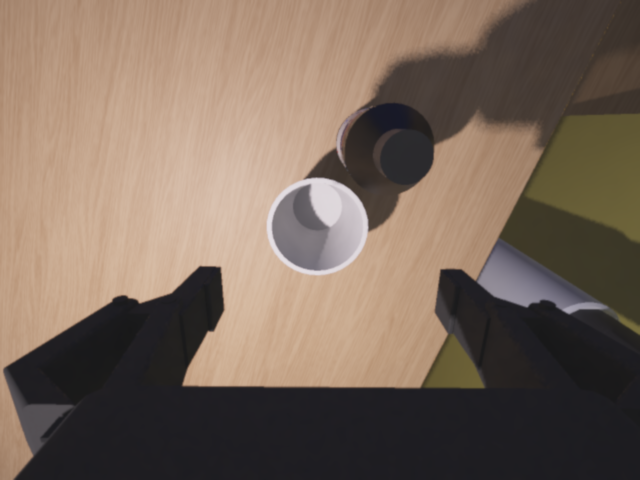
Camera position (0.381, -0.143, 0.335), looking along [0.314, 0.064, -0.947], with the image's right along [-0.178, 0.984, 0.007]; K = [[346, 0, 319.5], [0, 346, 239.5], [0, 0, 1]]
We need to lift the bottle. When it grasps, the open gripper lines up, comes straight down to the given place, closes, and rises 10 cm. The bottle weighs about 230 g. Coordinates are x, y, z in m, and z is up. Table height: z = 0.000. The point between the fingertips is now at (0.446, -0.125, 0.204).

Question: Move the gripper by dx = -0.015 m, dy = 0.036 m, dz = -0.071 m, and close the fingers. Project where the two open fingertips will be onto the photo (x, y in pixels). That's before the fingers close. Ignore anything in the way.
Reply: (314, 222) and (462, 224)

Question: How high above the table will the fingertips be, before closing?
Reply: 0.133 m

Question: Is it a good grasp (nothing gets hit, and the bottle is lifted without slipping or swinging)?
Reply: No
